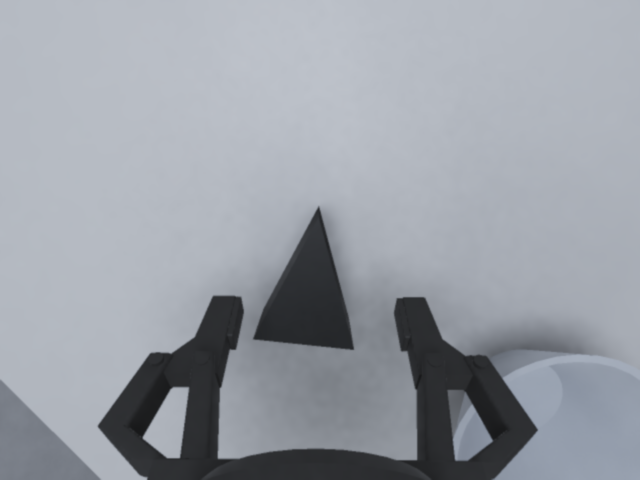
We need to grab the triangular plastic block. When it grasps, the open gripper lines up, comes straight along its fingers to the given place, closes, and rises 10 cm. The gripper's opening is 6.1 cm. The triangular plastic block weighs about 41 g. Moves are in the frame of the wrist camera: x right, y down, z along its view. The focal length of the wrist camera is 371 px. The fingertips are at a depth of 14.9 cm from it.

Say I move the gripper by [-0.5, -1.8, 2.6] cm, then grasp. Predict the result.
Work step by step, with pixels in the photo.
Open fingertips: [244, 256] and [374, 257]
Their height above the table: 1.7 cm
Way in: clear.
The fingers overlap it by 1.9 cm from their tips.
Width at the pads: 2.6 cm
Once gripped, the pads press on it about 20° from head-on.
Weight: about 41 g
Center of mass: [309, 291]
The pads can hold that.
Answer: It's held firmly, and lifts cleanly.

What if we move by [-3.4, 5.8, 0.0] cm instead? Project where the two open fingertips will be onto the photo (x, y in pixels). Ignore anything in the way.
[157, 448] and [309, 450]

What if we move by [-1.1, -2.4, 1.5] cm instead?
[225, 243] and [363, 244]

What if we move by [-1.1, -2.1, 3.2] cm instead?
[233, 249] and [358, 251]

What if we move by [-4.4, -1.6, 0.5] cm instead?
[138, 263] and [285, 264]

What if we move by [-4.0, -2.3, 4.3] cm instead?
[182, 243] and [301, 245]

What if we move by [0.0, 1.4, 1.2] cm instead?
[248, 331] and [389, 333]

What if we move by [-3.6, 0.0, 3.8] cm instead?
[186, 290] and [307, 291]
